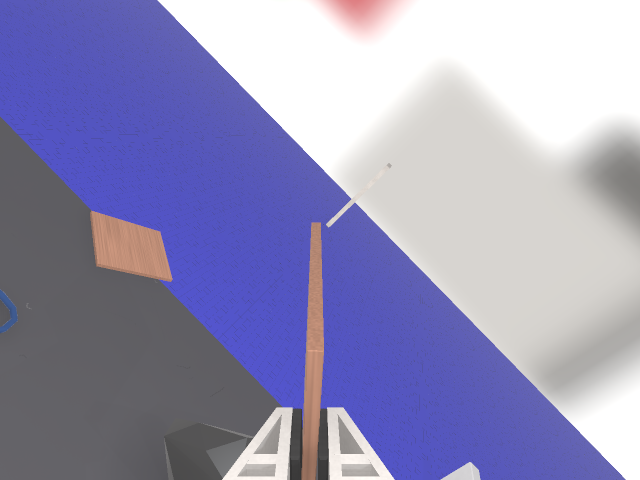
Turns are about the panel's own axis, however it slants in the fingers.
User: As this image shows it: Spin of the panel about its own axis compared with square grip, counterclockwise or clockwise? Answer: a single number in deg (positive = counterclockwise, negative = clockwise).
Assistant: -3
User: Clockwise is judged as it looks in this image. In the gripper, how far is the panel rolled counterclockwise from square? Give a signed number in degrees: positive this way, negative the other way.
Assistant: -3
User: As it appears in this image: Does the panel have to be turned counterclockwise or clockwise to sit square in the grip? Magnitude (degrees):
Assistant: Counterclockwise, 3 degrees
